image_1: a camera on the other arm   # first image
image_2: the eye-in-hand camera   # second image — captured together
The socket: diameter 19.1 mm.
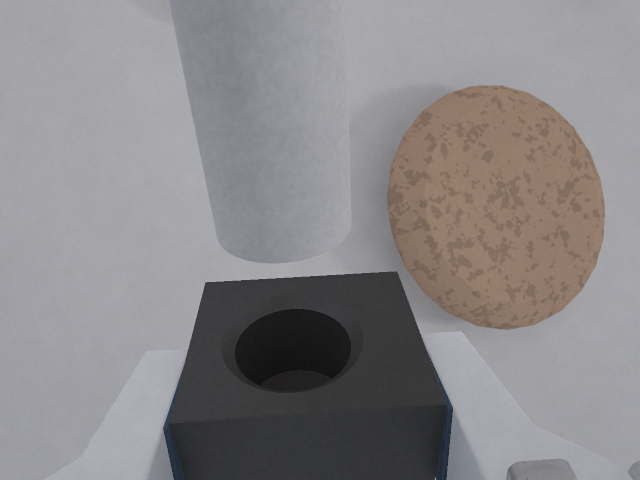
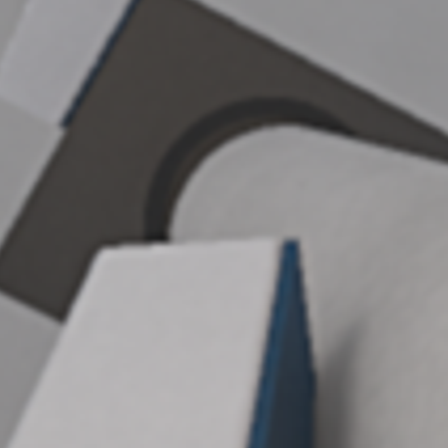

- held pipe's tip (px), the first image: (284, 224)
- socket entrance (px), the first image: (292, 336)
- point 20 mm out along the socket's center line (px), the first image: (284, 229)
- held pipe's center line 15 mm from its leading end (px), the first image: (272, 120)
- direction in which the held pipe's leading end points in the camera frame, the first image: [0.06, 0.85, 0.52]
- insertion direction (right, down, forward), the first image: [0.03, 0.87, 0.50]
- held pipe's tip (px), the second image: (282, 238)
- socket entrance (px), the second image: (266, 218)
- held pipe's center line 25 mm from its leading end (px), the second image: (322, 268)
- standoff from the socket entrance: 20.7 mm
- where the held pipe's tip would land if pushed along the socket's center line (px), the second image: (266, 218)
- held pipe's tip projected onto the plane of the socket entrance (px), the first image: (292, 336)
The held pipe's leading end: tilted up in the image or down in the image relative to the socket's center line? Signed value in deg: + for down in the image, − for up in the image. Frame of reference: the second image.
0
